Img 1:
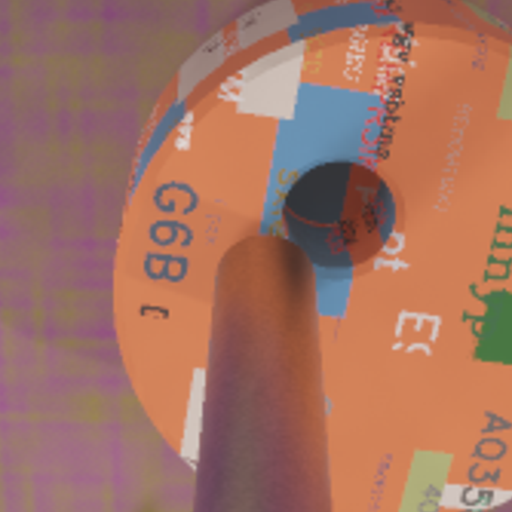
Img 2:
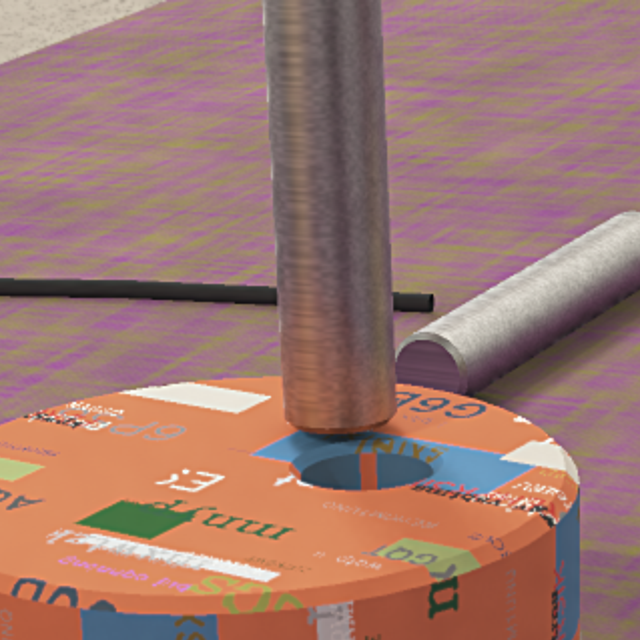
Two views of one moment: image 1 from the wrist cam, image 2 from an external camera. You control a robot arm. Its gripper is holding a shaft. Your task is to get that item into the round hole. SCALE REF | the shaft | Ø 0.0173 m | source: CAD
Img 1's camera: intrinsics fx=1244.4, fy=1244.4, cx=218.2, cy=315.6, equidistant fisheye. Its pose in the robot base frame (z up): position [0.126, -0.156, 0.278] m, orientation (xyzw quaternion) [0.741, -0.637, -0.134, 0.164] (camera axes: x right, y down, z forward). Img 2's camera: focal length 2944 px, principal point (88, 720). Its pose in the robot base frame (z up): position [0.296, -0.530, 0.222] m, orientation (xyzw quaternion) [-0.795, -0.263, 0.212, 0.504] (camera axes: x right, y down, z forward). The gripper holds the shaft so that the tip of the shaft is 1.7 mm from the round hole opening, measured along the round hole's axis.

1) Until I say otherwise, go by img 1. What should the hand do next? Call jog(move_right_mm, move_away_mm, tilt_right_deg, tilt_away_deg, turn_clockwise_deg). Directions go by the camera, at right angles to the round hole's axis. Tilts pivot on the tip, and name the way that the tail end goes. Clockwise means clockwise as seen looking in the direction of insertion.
jog(14.6, -7.5, 3, -1, 0)
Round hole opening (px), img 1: (340, 218)
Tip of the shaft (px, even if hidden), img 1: (265, 278)
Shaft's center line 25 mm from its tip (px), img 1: (264, 344)
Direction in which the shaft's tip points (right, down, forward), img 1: [0.04, -0.44, 0.90]
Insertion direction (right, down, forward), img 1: [-0.01, -0.41, 0.91]
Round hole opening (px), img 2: (366, 464)
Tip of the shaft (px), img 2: (340, 421)
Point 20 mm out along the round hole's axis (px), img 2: (361, 334)
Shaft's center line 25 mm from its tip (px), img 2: (333, 260)
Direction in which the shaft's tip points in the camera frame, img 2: [0.07, 0.93, 0.35]
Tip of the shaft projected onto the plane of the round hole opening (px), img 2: (341, 431)
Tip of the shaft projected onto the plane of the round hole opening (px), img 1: (264, 274)
